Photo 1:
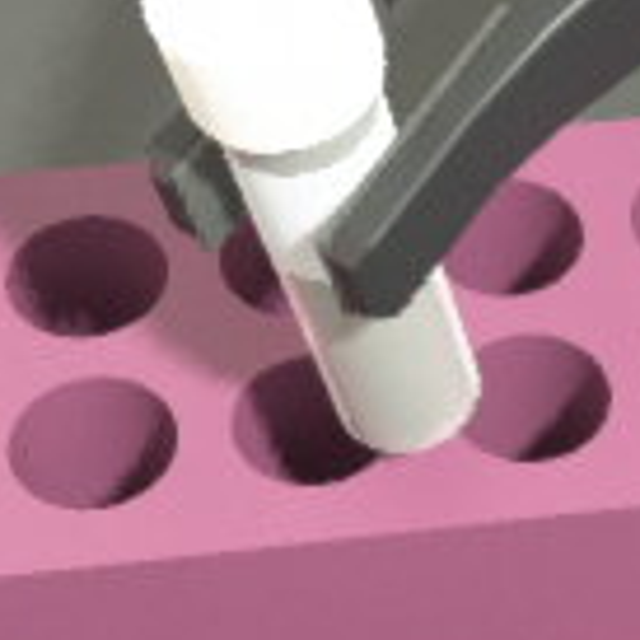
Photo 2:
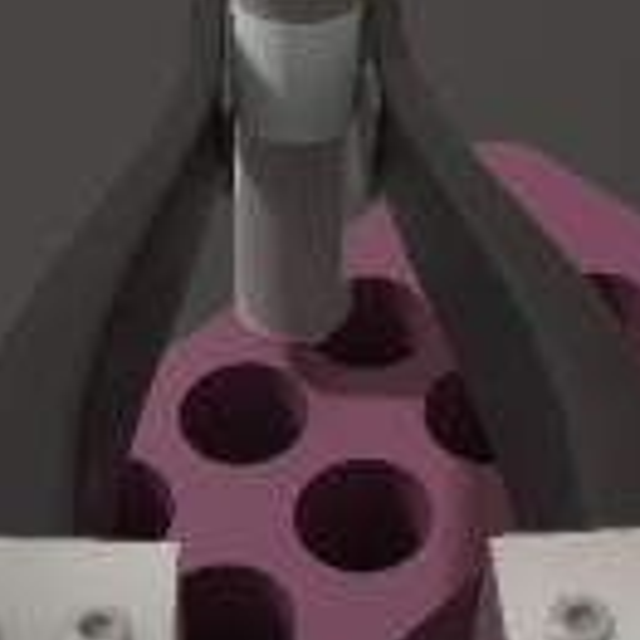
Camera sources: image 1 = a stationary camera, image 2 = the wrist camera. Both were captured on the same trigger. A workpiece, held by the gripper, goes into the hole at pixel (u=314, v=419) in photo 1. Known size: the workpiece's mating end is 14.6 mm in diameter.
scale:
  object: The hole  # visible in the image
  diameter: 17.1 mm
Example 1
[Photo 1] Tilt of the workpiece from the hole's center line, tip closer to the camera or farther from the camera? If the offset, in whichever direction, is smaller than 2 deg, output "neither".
Farther
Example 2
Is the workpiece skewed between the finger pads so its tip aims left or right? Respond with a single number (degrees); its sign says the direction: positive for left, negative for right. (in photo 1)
0
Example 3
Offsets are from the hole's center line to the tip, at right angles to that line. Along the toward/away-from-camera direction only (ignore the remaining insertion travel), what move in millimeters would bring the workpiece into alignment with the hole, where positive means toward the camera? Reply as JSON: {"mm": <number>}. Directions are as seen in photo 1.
{"mm": -3.8}
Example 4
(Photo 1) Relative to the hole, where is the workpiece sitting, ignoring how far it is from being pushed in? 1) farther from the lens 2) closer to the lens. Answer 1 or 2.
2
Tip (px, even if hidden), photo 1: (410, 396)
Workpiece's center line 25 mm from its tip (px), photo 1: (355, 255)
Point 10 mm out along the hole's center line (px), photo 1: (305, 359)
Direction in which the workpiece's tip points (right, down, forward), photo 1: [0.07, 0.50, 0.87]
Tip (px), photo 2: (292, 312)
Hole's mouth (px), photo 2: (368, 321)
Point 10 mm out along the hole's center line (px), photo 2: (366, 271)
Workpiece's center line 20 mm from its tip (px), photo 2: (294, 188)
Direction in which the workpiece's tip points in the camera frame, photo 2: [-0.01, 0.88, 0.47]
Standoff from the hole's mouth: 6.9 mm
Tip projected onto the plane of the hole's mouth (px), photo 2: (295, 346)
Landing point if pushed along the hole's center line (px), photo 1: (414, 437)
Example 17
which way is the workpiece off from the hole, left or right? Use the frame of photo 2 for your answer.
left
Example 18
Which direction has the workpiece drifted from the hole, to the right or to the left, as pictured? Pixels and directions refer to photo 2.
It has drifted to the left.
